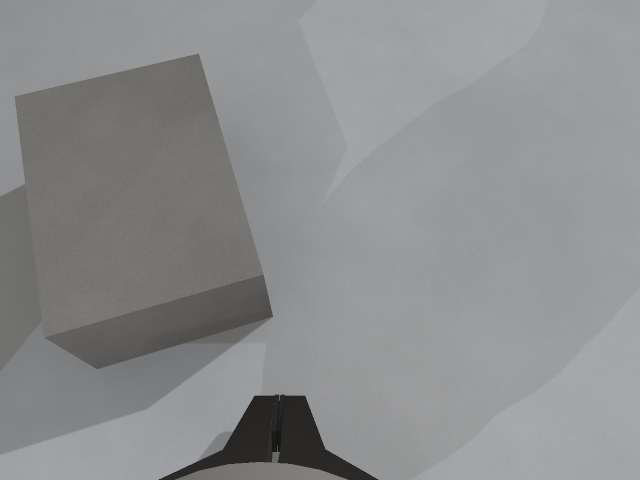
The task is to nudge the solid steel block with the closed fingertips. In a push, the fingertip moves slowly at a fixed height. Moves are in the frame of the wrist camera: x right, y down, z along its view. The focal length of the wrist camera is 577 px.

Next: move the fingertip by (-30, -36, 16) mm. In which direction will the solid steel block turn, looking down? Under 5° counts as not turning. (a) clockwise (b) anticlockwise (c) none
c

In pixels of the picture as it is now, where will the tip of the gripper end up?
(191, 277)

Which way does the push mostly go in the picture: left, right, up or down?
up

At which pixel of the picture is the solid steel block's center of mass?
(148, 210)
